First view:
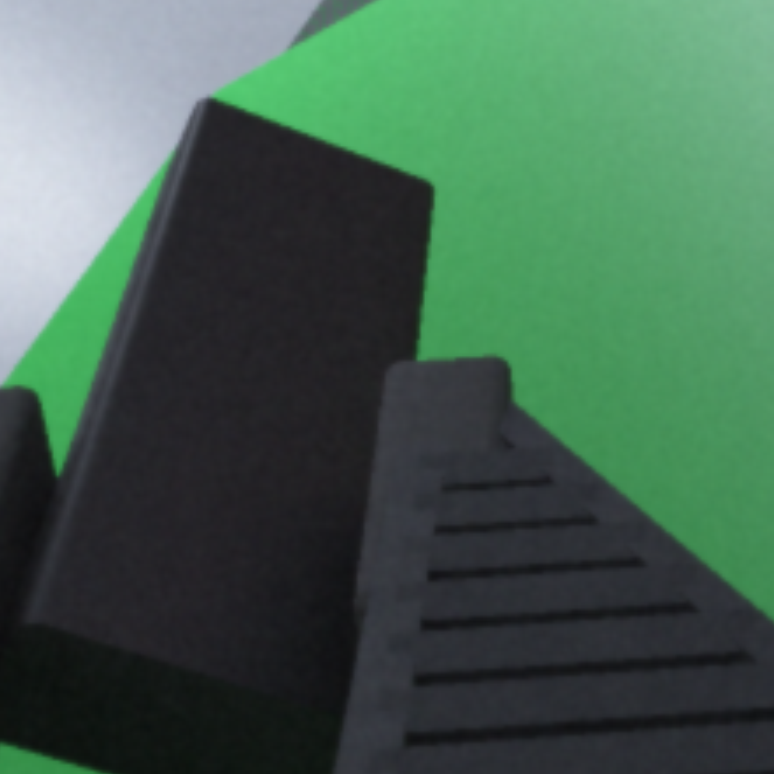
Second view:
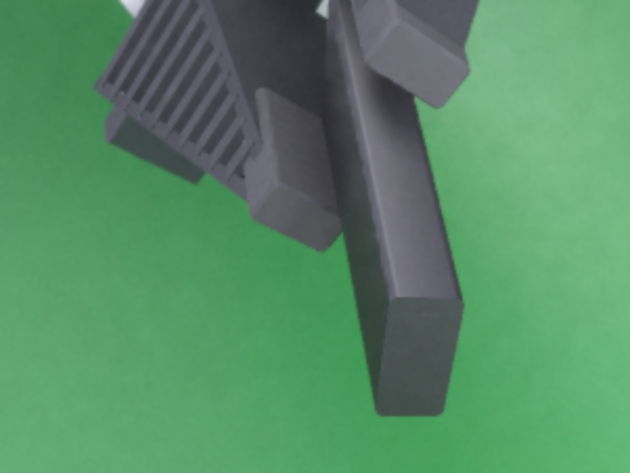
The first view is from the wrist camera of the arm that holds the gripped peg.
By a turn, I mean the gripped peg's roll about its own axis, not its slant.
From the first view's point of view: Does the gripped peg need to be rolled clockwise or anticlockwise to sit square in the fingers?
Anticlockwise
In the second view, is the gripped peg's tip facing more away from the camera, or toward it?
Toward
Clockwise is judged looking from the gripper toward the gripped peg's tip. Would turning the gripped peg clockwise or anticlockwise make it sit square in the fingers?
Anticlockwise
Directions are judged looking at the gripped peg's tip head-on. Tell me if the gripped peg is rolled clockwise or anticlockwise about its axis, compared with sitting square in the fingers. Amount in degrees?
29° anticlockwise
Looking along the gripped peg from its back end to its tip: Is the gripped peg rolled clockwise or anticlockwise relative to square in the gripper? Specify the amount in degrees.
29° clockwise
